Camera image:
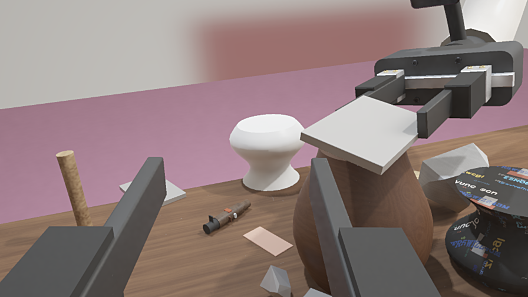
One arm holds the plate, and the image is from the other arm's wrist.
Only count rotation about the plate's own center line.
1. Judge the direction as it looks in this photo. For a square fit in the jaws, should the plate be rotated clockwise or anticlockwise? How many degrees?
19 degrees anticlockwise
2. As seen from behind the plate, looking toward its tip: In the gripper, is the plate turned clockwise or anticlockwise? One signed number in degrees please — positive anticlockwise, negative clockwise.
19
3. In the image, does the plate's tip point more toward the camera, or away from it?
toward
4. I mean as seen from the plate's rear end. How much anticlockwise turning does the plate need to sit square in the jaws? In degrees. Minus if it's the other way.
-19
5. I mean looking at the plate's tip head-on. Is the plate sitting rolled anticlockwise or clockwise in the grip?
clockwise
